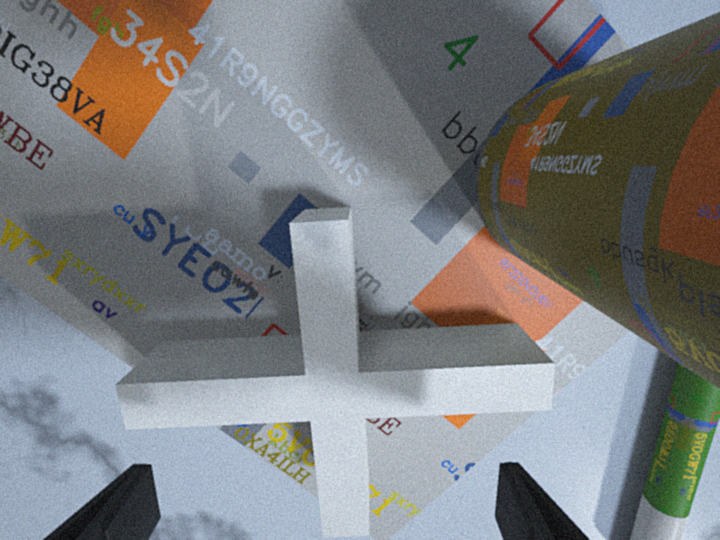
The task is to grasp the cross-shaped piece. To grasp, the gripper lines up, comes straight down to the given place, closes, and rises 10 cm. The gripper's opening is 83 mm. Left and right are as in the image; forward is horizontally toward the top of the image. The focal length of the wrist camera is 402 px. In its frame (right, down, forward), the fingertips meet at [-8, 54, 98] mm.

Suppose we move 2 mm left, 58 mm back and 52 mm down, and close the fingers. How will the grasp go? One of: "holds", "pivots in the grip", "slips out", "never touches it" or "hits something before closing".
holds

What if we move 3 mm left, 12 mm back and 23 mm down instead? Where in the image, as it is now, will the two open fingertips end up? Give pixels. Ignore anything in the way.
[190, 463] and [461, 462]

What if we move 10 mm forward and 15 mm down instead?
[179, 417] and [482, 415]
